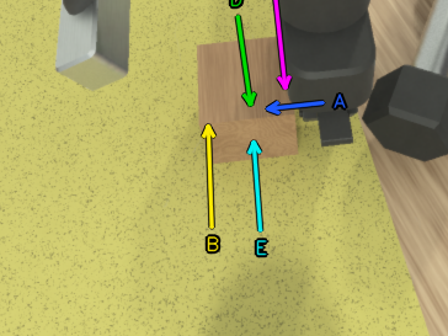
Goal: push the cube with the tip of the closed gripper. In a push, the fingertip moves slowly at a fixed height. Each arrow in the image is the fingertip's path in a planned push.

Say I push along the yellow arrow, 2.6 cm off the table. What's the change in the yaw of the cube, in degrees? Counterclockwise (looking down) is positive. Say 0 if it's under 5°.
-34

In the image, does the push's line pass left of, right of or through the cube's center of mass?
Left of it

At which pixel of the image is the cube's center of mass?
[248, 100]

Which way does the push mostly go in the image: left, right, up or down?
up
